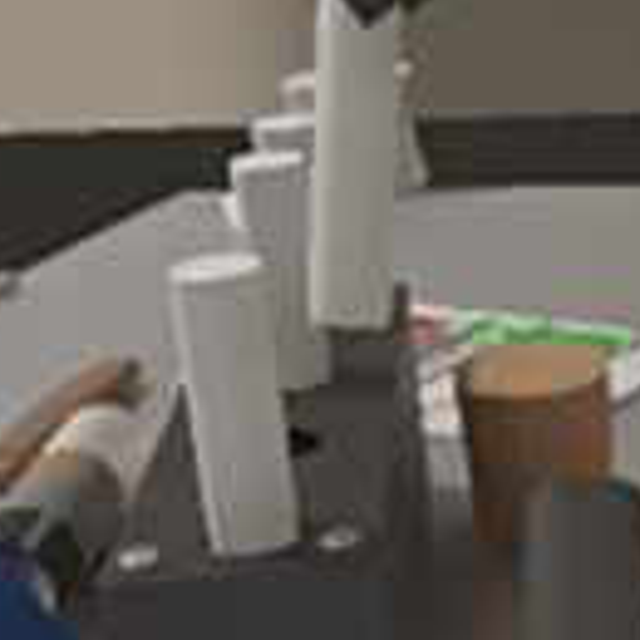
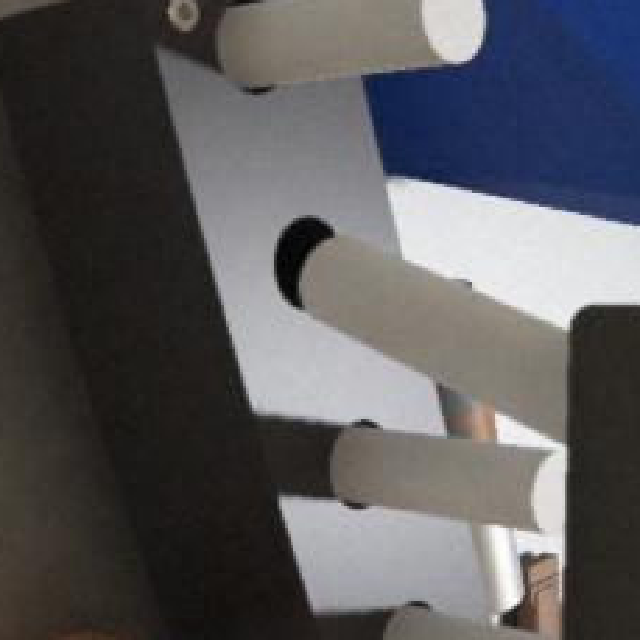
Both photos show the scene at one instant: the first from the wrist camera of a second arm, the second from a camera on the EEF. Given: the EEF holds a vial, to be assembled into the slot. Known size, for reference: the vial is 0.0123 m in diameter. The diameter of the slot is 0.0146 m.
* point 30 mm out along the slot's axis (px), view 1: (251, 261)
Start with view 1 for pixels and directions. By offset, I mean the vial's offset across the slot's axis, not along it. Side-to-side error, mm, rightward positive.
13.3 mm
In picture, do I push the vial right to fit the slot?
No
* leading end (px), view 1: (349, 325)
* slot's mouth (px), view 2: (308, 263)
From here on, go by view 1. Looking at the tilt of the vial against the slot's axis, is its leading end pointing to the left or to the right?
left
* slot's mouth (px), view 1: (278, 445)
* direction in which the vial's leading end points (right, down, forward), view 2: [-0.71, -0.27, 0.65]
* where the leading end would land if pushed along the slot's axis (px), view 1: (364, 444)
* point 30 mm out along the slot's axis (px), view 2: (460, 265)
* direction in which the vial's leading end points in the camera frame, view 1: [-0.03, 1.00, 0.05]
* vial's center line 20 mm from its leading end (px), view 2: (435, 325)
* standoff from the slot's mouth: 19.4 mm
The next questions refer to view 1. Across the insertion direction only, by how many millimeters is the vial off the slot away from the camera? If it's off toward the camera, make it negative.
-5.1 mm
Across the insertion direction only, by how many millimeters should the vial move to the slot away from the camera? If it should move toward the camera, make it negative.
+5.1 mm
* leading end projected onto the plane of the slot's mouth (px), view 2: (237, 273)
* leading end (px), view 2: (331, 276)
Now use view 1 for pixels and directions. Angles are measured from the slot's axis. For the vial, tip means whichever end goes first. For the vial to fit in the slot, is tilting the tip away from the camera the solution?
Yes
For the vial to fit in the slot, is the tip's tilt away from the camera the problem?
No
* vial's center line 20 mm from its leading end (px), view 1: (353, 192)
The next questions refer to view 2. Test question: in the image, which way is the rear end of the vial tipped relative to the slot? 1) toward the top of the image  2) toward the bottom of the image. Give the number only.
2
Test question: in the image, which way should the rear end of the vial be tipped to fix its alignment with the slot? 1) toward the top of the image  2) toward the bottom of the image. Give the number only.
1
